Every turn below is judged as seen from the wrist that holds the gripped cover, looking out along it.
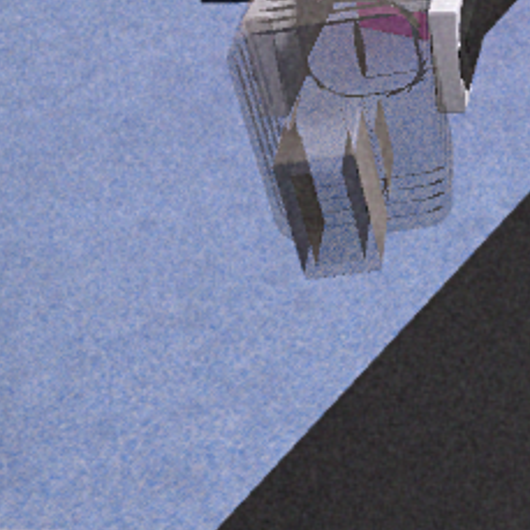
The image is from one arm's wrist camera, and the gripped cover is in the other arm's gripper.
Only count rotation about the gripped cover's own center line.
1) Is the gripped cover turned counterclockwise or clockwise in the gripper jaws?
Clockwise
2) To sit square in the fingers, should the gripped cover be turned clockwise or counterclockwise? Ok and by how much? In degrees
5° counterclockwise
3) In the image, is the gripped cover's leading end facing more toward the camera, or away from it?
Toward
